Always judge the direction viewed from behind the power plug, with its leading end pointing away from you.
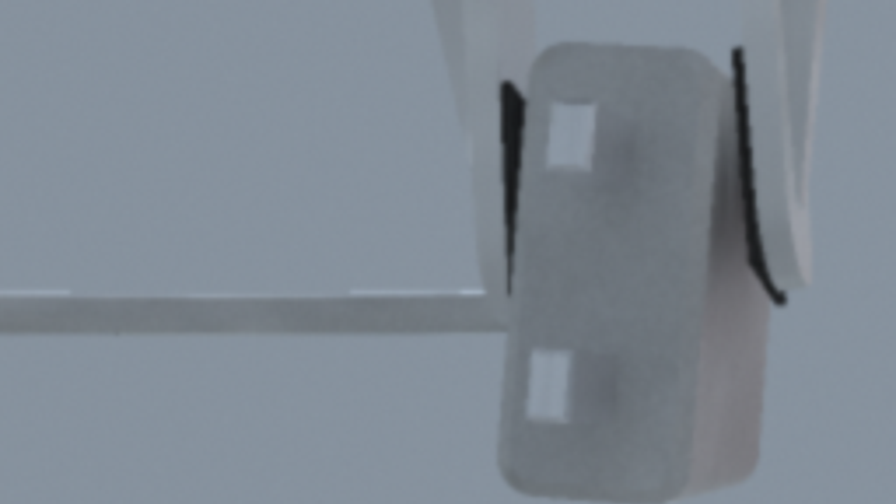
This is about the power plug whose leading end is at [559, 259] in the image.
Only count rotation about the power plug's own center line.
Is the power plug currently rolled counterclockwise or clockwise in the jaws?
counterclockwise
